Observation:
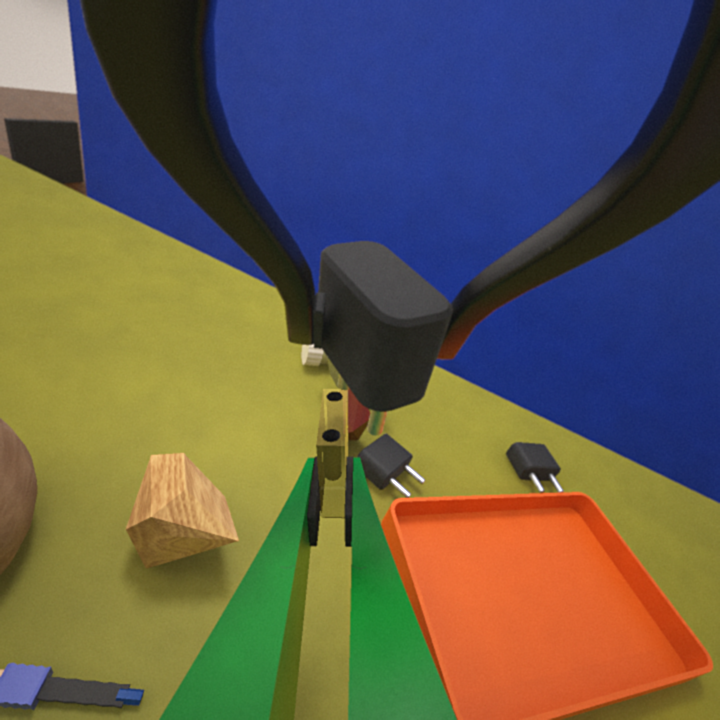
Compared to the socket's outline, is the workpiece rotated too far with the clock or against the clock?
against

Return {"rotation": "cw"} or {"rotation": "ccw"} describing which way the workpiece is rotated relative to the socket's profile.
{"rotation": "ccw"}

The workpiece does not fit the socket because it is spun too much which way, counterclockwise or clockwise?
counterclockwise

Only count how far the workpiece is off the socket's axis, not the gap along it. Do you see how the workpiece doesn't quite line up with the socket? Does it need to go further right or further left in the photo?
It needs to go further left.

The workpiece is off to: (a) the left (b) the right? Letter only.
b

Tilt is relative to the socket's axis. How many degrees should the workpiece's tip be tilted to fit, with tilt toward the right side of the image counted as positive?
7°

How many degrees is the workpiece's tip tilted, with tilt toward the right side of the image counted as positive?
-7°

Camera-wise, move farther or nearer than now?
Farther

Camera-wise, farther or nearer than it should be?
Nearer

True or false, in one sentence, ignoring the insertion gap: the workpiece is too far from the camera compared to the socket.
False, it is not too far from the camera.

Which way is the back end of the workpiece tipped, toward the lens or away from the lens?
Toward the lens

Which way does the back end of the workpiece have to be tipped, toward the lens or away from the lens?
Away from the lens

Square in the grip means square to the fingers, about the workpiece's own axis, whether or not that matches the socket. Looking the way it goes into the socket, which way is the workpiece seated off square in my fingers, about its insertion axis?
Counterclockwise
